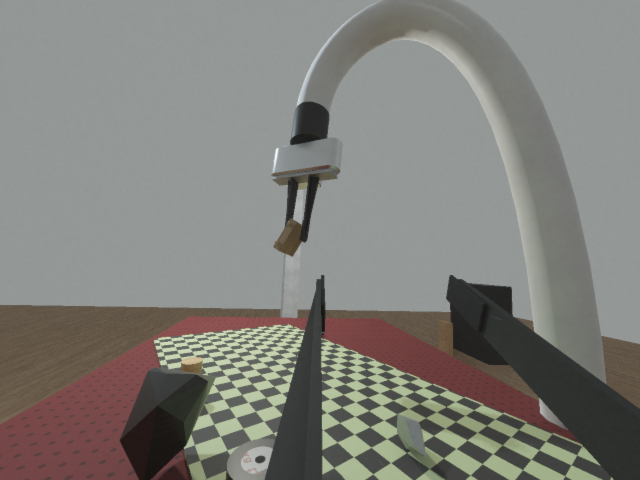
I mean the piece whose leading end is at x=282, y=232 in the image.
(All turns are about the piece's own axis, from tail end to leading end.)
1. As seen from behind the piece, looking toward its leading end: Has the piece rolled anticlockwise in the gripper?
Yes
